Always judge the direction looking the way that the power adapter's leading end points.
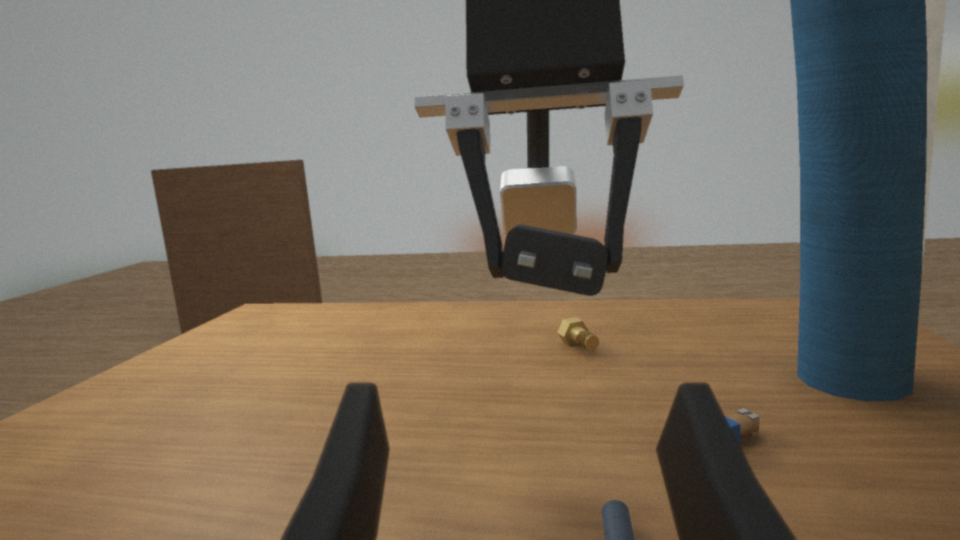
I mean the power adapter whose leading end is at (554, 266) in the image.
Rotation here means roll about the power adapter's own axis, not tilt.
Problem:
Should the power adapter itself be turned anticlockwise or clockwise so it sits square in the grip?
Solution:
clockwise
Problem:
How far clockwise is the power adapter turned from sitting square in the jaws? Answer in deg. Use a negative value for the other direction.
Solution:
-14.1
